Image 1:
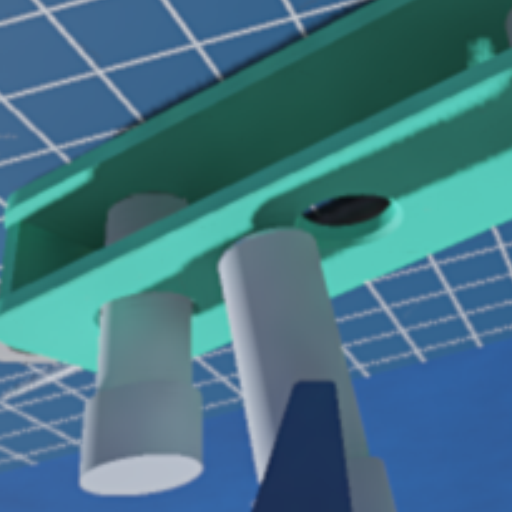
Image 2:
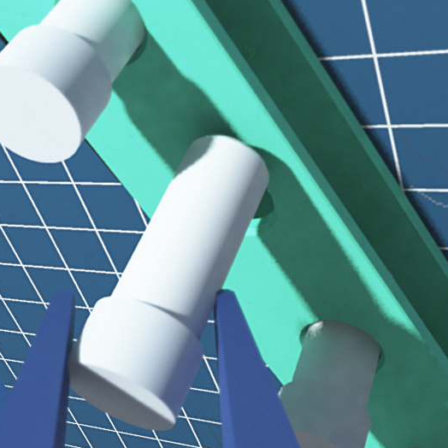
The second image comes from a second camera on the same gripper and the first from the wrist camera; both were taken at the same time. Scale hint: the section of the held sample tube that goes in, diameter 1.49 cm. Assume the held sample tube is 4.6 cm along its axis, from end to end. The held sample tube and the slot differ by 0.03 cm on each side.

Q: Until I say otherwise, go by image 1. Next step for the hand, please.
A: Tilt the held sample tube's back end 9° left and 2° towards the camera, pivoting on its tip. Shift the held sample tube 12.9 mm right and 0.5 mm away from the camera. Then guide it straight in.
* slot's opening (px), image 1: [348, 222]
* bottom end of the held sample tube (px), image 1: [267, 249]
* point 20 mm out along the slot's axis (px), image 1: [362, 345]
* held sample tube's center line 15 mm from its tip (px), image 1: [287, 342]
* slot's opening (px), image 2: [232, 202]
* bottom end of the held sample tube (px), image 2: [229, 162]
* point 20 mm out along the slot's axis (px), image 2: [194, 281]
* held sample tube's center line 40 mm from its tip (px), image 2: [133, 363]
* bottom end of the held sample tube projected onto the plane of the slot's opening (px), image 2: [235, 150]
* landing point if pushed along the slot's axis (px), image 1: [266, 231]
